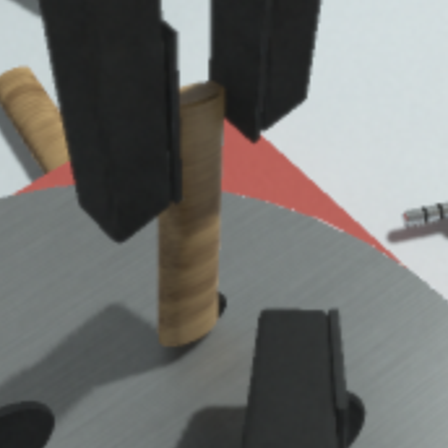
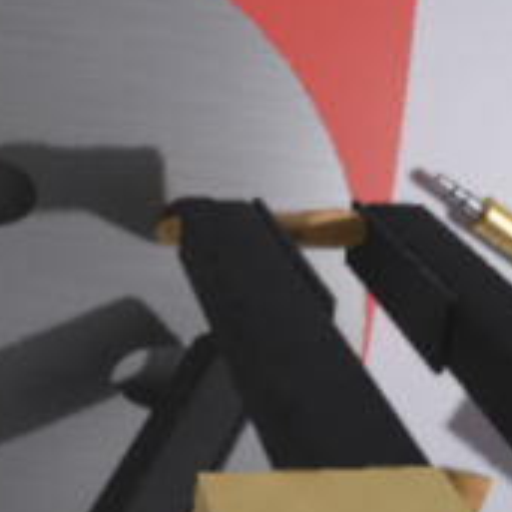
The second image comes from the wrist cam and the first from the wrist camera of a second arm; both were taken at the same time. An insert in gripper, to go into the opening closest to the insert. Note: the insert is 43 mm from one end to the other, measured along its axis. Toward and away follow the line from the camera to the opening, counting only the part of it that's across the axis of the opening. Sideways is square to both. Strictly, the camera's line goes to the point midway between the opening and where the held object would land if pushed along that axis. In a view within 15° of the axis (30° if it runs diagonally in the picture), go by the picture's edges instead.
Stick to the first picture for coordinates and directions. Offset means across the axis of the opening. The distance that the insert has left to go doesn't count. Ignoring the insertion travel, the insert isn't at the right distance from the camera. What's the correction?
Move it farther from the camera.

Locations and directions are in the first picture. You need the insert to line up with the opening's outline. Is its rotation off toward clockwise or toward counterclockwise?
It's off toward counterclockwise.

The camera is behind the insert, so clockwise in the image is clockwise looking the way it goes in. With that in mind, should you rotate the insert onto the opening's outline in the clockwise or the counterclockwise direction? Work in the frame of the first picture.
Rotate it in the clockwise direction.

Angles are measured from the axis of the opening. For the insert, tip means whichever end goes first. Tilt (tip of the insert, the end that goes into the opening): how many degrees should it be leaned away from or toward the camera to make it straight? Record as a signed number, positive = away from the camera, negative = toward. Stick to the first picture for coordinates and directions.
16°

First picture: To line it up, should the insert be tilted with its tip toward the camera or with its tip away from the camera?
Tilt it 16° with its tip away from the camera.

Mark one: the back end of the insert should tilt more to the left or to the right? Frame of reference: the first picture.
left

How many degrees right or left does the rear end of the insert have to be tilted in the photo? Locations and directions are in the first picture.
8° left.
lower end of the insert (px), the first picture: [188, 331]
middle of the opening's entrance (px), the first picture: [192, 316]
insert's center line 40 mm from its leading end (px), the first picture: [191, 113]
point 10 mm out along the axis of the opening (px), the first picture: [186, 281]
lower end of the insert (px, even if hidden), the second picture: [184, 233]
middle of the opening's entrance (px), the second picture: [199, 216]
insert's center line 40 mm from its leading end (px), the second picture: [324, 229]
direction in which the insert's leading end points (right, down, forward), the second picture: [-0.33, 0.06, 0.94]
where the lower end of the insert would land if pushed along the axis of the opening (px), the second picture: [181, 231]
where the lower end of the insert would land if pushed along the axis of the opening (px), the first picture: [189, 336]
